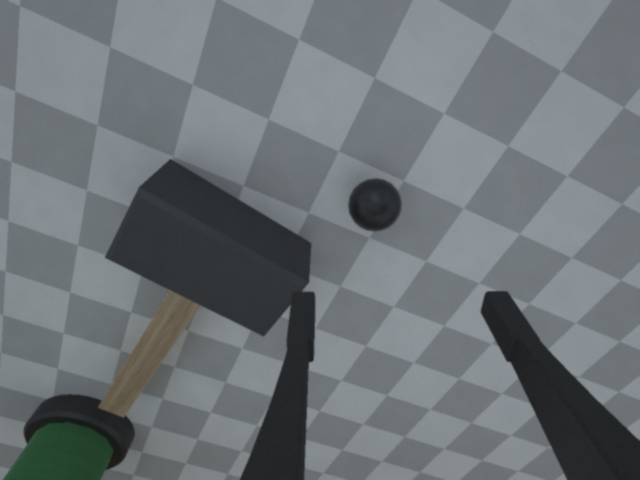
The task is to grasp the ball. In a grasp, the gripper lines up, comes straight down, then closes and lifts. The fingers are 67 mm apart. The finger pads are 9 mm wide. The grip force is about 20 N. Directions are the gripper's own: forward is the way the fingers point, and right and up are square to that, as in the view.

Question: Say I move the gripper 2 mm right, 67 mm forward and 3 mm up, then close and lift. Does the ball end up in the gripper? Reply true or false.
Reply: false

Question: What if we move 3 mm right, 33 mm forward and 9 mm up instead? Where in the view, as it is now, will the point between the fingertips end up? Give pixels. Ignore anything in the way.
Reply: (395, 241)

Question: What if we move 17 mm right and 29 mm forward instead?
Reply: (424, 261)
